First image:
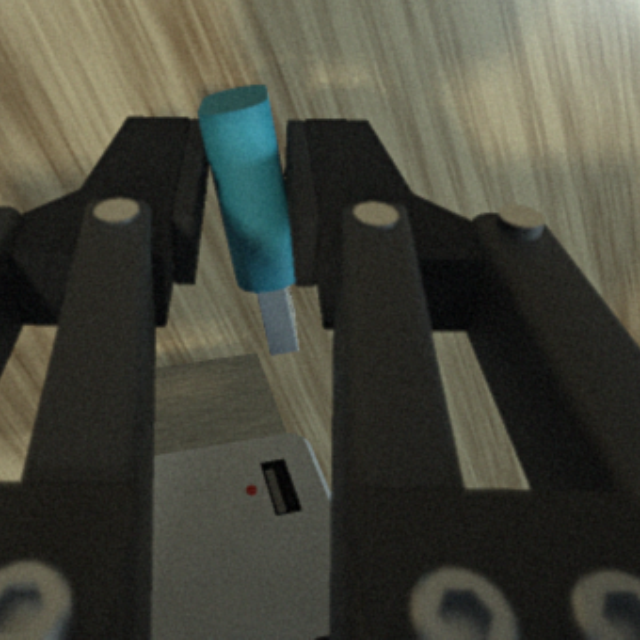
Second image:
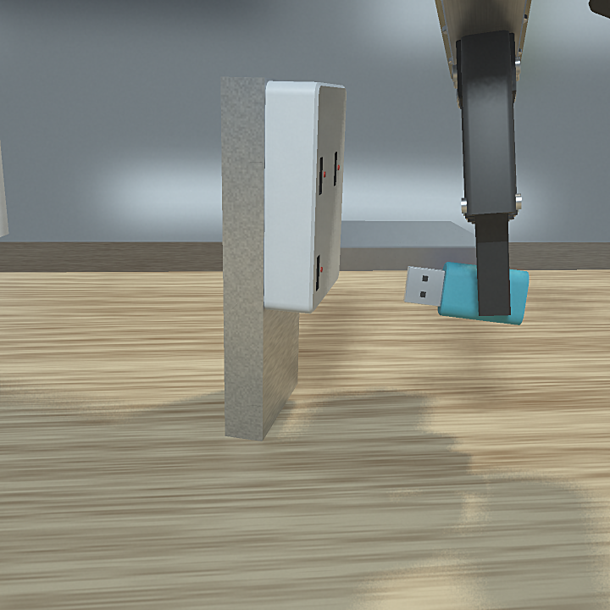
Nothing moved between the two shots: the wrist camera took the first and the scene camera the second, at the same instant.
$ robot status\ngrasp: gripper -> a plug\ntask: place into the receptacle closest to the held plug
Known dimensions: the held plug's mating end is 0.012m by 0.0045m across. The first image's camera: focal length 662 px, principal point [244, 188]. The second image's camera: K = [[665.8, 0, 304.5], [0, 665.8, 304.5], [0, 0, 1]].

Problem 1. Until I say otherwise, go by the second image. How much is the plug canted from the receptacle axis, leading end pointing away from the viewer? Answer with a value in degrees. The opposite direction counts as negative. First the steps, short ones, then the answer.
If it were straight, the plug would be seen about 86° from end-on
It's seen about 96° from end-on
Its tail end leans 96 - 86 = 10° away from the viewer, so its leading end points toward the viewer
So: -10
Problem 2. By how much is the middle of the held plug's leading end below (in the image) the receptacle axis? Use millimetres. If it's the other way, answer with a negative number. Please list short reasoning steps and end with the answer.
Leading end at [406, 284], receptacle at [317, 273]
Gap along the axis ≈ 30.5 mm
Pushed straight in, it lands at [317, 276]
Its miss has a component of 3.4 px toward the bottom of the picture
Scale that way ≈ 2.91 px/mm
Offset = 3.4 / 2.91 = 1.2 mm
So: 1.2
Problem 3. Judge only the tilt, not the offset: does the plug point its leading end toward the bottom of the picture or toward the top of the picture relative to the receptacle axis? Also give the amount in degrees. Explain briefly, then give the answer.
Leading end at [406, 284]
30 mm back along its center line: [496, 295]
If it were straight, that would be at [499, 291]
The difference has a component of 3.6 px toward the bottom of the picture
At about 3.05 px/mm, that's 3.6 / 3.05 = 1.2 mm
Its tail end leans asin(1.2 / 30) = 2° that way, so its leading end points toward the top of the picture
So: up, 2°
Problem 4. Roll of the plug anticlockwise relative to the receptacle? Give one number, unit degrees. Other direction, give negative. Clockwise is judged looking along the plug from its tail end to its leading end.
-12
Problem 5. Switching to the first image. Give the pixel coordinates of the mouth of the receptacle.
[280, 485]
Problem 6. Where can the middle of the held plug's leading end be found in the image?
[283, 333]
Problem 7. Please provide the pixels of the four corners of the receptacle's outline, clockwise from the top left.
[259, 462], [284, 458], [303, 511], [275, 516]
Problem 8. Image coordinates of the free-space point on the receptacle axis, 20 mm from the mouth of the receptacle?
[278, 391]
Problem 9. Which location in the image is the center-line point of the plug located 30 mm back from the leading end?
[245, 156]
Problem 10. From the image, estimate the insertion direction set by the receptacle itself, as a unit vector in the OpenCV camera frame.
[0.03, 0.93, 0.36]
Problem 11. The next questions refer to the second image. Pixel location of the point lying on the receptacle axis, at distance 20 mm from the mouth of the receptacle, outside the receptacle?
[375, 277]
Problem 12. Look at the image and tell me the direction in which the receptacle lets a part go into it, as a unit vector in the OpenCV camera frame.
[-0.97, -0.09, 0.21]
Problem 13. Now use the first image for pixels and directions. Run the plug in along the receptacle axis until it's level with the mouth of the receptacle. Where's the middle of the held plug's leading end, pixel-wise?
[285, 480]
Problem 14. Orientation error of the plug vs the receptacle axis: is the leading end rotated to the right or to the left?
right
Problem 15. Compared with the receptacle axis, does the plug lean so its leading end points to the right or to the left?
right
